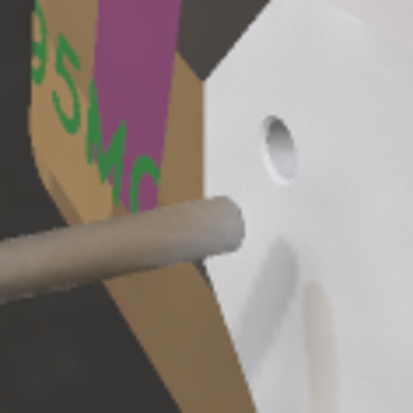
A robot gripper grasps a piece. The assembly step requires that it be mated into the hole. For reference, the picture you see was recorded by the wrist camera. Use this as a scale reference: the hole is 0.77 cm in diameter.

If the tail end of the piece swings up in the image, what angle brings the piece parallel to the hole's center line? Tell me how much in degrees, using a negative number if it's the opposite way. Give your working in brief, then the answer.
Leading end at (233, 222)
20 mm back along its center line: (77, 255)
If it were straight, that would be at (77, 259)
The difference has a component of 3.9 px up in the image
At about 8.55 px/mm, that's 3.9 / 8.55 = 0.5 mm
Its tail end leans asin(0.5 / 20) = 1° that way, so its leading end points down in the image
So: -1

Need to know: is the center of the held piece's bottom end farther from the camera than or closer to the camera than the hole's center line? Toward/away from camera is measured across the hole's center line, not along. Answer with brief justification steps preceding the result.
Leading end at (233, 222), hole at (277, 150)
Gap along the axis ≈ 10.4 mm
Pushed straight in, it lands at (311, 203)
Its miss has a component of 20.0 px closer to the camera
Scale that way ≈ 3.93 px/mm
Offset = 20.0 / 3.93 = 5.1 mm
So: Closer

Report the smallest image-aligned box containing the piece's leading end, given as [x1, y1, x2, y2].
[221, 199, 245, 245]

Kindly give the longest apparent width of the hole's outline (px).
61

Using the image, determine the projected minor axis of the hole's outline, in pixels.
29

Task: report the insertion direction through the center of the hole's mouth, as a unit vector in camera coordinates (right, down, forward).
[0.96, -0.22, 0.16]

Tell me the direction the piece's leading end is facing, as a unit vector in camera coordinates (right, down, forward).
[0.96, -0.19, 0.19]

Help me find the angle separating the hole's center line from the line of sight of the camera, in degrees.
63
